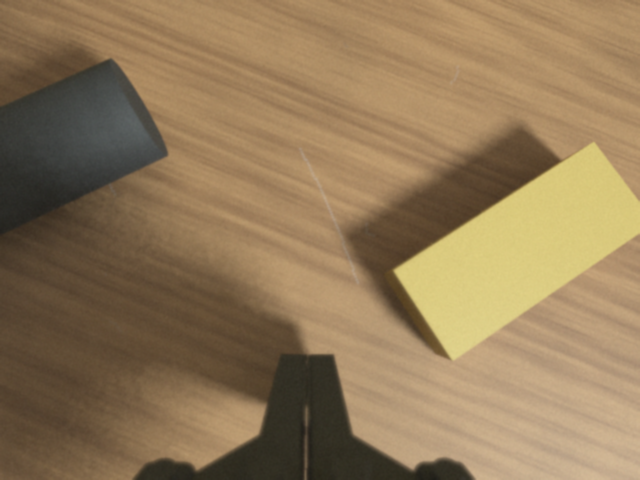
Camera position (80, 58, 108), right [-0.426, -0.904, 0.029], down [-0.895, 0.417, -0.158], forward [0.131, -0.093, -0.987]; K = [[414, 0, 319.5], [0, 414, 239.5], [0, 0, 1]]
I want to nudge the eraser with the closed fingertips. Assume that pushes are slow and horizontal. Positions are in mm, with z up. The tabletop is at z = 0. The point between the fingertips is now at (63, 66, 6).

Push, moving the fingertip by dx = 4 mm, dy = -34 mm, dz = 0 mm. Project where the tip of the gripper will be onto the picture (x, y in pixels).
(424, 307)

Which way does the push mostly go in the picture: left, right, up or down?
right

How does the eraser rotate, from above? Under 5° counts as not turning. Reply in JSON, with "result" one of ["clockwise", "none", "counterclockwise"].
{"result": "none"}
